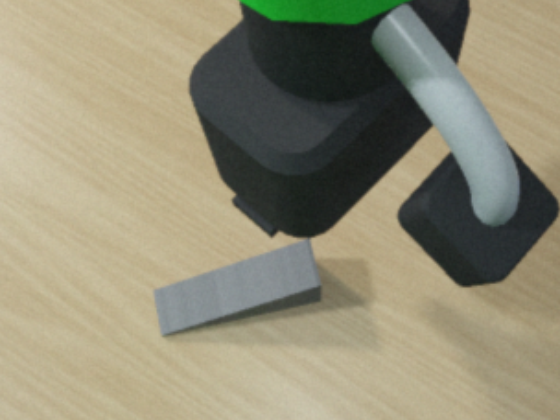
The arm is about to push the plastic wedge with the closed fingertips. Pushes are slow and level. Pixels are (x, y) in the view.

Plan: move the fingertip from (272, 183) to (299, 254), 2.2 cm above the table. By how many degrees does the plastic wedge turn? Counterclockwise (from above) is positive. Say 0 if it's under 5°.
-16
